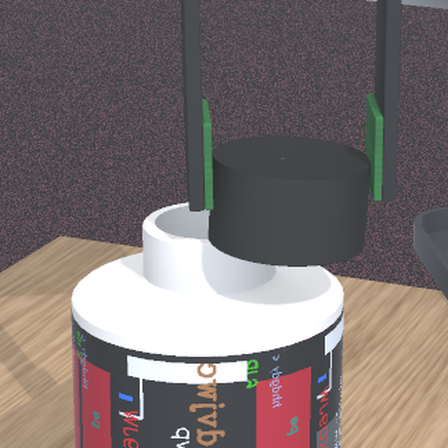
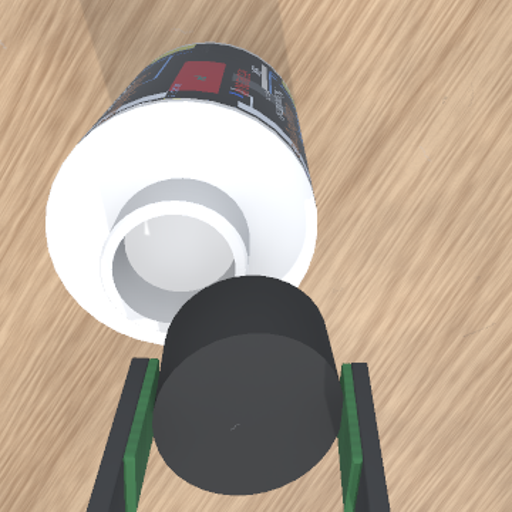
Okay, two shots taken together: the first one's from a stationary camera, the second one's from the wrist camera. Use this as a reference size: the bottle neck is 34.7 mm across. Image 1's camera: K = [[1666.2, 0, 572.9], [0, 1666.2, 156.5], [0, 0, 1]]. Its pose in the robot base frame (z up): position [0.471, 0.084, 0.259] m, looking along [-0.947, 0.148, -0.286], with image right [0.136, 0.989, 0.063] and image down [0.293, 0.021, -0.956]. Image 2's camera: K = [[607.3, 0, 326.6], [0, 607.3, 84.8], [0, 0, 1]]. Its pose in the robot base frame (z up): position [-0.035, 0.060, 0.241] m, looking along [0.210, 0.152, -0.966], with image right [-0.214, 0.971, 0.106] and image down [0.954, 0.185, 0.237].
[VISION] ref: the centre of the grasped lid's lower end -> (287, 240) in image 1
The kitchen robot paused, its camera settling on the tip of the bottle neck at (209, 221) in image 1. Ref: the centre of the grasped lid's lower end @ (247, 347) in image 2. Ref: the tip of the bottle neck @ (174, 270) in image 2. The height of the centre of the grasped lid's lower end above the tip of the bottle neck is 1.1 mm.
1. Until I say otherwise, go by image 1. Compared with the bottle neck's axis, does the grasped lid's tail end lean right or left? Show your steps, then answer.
Leading end at (287, 240)
20 mm back along its center line: (291, 166)
If it were straight, that would be at (288, 166)
The difference has a component of 3.8 px right
At about 3.99 px/mm, that's 3.8 / 3.99 = 1.0 mm
Its tail end leans asin(1.0 / 20) = 3° that way, so its leading end points left
Answer: Right

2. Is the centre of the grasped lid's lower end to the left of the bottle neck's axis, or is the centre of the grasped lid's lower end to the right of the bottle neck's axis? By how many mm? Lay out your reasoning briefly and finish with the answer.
Leading end at (287, 240), bottle neck at (209, 221)
Gap along the axis ≈ 1.1 mm
Pushed straight on, it lands at (286, 244)
Its miss has a component of 77.2 px right
Scale that way ≈ 3.9 px/mm
Offset = 77.2 / 3.9 = 19.8 mm
Answer: 19.8 mm right

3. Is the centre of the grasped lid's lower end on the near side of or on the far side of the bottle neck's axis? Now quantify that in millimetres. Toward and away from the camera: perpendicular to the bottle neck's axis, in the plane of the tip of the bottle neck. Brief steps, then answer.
Image 1: leading end at (287, 240), bottle neck at (209, 221)
Image 2: leading end at (247, 347), bottle neck at (174, 270)
Let g be the gap along the axis, d the offset away from image 1's camera, and s the offset to the right in image 1
s ≈ 19.8 mm
In image 1 it looks -5.1 mm out along the axis: 0.94 g + 0.33 d - 0.01 s = -5.1
In image 2 it looks 14.4 mm out along the axis: 0.52 g - 0.85 d - 0.09 s = 14.4
Solving: g = 1.2 mm, d = -18.3 mm
Answer: 18.3 mm to the near side
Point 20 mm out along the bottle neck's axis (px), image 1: (210, 149)
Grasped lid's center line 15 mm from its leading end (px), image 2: (249, 391)
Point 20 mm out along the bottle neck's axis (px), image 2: (161, 322)
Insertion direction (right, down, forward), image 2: [-0.11, -0.24, 0.97]
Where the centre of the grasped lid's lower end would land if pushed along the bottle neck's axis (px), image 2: (247, 344)

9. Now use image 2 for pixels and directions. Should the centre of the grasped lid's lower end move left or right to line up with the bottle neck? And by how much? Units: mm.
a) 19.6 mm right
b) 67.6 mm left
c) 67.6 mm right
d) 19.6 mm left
d

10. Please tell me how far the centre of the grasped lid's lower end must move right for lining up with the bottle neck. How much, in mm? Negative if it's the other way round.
-19.6
